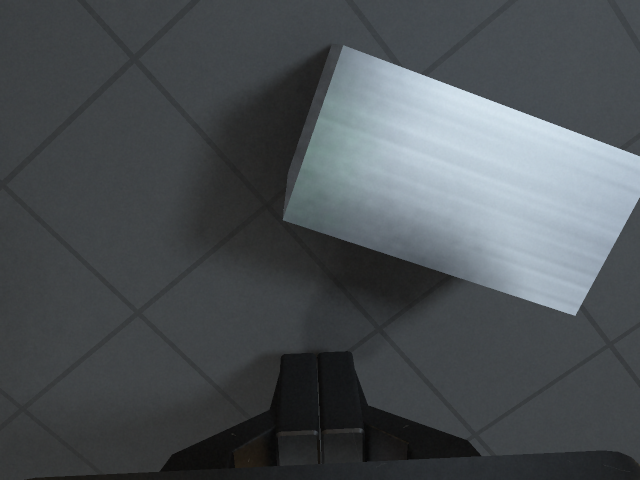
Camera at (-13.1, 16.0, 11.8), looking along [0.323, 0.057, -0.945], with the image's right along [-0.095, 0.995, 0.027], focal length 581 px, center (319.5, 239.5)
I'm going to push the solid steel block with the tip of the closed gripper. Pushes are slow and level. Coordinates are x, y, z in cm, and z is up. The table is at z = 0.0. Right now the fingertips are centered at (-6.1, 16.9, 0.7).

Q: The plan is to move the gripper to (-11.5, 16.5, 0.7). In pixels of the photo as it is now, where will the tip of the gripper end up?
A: (326, 130)

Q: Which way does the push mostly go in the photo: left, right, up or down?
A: up

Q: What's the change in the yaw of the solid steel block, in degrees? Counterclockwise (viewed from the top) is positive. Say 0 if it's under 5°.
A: -24
